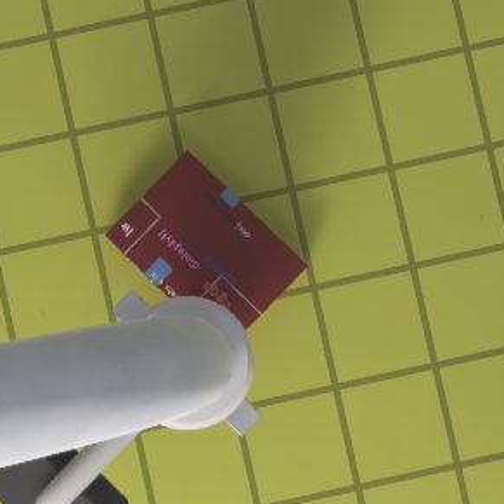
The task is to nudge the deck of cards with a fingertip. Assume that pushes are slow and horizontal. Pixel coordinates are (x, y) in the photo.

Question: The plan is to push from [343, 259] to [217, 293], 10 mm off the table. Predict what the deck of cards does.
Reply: It slides, and turns clockwise by about 45° (seen from above).
